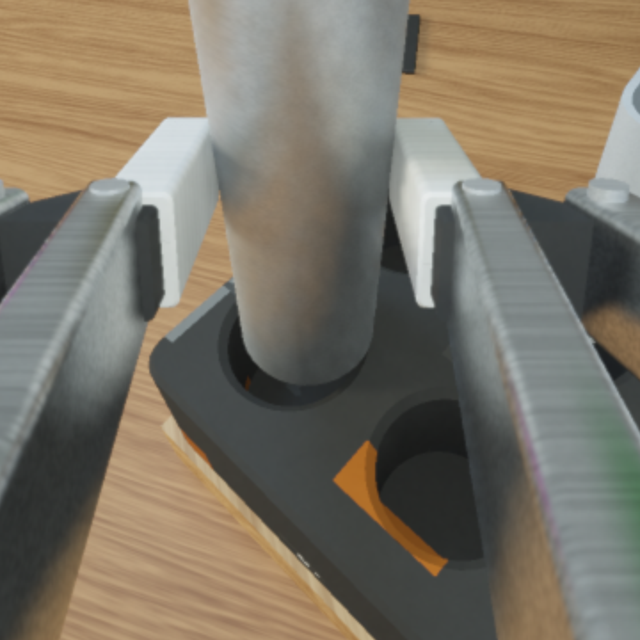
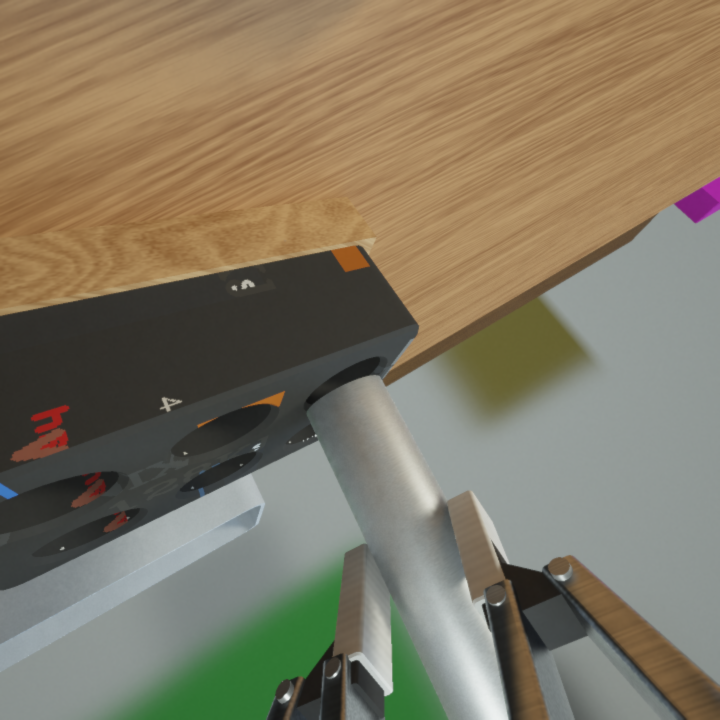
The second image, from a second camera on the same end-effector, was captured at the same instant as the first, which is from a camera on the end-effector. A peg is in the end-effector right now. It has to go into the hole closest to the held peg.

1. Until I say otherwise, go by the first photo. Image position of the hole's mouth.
(293, 337)
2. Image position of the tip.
(307, 323)
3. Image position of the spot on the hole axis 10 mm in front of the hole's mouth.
(288, 315)
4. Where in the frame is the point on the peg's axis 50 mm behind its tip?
(304, 182)
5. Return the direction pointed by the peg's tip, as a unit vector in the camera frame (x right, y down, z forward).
[0.00, 0.68, 0.73]
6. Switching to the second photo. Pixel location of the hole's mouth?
(346, 385)
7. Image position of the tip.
(344, 396)
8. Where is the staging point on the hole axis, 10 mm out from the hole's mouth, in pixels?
(360, 407)
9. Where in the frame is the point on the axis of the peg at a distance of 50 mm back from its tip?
(409, 525)
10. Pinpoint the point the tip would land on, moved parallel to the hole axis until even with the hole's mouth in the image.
(340, 391)
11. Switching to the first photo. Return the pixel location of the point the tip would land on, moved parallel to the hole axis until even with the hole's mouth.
(308, 328)
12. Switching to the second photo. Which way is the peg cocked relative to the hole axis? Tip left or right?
right
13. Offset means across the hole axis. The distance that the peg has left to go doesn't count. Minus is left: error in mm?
-3 mm
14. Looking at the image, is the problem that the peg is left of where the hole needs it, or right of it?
It's left of it.
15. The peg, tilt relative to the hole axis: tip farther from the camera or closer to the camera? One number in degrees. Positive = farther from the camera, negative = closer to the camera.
-1
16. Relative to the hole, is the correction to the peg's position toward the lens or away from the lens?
Toward the lens
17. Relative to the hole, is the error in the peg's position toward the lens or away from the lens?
Away from the lens
